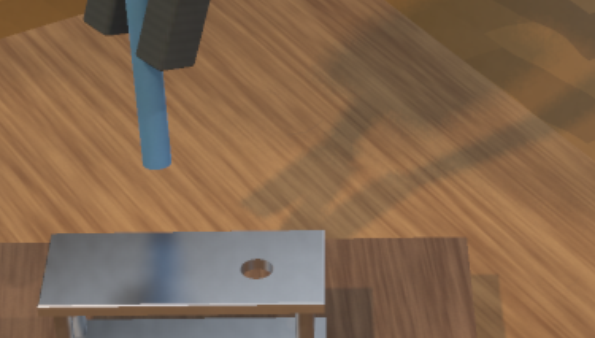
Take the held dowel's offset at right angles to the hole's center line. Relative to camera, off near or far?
Far

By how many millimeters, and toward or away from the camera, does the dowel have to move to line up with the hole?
35.3 mm toward the camera.

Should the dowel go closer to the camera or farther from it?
Closer

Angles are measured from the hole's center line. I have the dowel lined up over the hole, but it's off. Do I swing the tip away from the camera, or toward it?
Away from the camera.

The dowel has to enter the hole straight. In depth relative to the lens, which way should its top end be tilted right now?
Toward the lens

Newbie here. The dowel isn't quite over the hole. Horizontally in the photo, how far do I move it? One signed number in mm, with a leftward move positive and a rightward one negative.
-25.5 mm

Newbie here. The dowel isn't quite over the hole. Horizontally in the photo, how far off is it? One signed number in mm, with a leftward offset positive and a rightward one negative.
+25.5 mm

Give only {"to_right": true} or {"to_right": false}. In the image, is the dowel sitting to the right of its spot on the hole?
{"to_right": false}
